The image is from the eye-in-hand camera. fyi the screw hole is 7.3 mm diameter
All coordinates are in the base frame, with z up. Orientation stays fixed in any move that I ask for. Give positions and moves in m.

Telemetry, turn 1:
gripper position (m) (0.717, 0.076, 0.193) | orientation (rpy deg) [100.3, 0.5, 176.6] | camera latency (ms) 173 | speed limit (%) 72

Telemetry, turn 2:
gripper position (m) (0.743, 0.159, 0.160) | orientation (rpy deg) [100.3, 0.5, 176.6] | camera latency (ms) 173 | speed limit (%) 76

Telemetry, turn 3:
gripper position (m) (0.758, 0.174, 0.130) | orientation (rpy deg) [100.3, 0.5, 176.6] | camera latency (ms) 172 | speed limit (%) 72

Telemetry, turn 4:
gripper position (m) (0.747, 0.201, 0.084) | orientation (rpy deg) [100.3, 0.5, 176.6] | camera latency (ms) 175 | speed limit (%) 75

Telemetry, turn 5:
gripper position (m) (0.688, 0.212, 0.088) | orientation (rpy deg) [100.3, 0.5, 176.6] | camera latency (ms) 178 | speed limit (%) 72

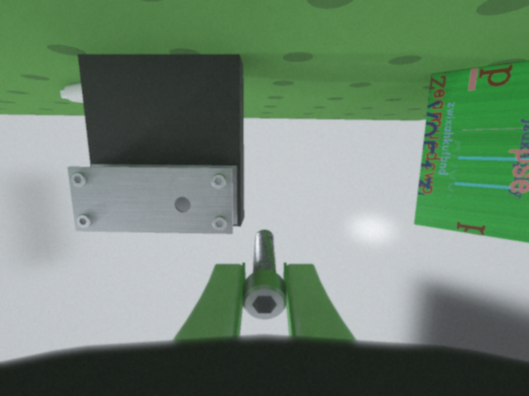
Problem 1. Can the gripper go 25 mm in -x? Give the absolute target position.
(0.663, 0.212, 0.088)
